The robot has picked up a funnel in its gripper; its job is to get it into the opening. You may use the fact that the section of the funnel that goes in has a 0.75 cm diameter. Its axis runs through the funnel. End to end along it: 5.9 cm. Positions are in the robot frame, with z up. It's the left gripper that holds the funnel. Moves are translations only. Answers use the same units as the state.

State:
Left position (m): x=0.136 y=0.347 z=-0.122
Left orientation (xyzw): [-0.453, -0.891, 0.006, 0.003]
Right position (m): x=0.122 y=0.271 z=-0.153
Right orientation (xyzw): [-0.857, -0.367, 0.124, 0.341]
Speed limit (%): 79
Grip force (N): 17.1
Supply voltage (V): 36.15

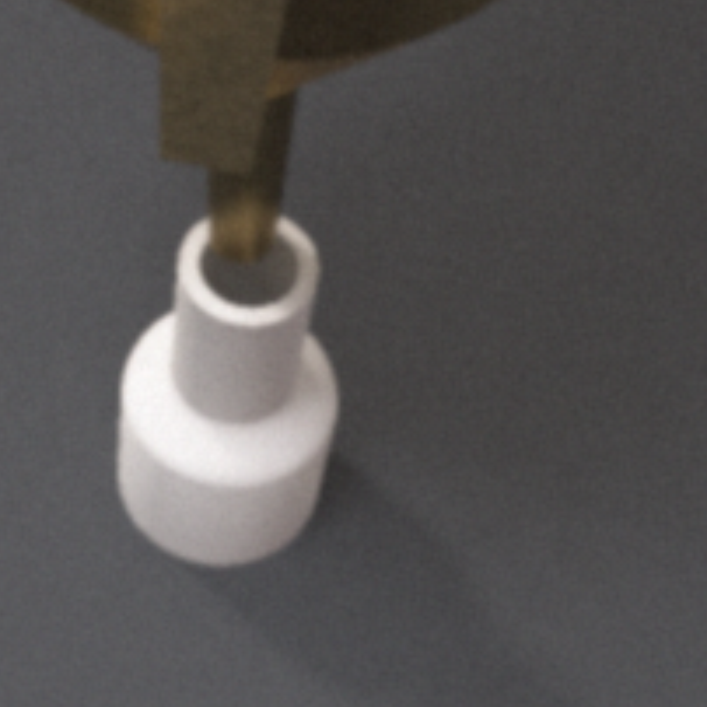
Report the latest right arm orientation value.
[-0.857, -0.367, 0.124, 0.341]
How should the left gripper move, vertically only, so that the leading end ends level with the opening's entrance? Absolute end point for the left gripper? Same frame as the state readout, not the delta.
x=0.136 y=0.347 z=-0.122
